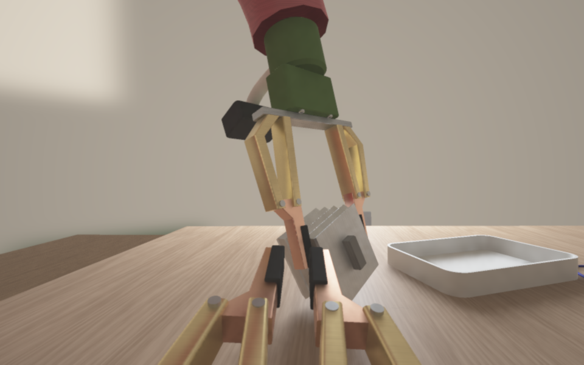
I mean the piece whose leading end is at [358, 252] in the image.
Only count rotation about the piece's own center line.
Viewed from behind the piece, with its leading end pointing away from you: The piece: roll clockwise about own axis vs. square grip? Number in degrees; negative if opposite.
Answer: 22

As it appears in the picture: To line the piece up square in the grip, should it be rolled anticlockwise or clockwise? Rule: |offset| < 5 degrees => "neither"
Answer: clockwise
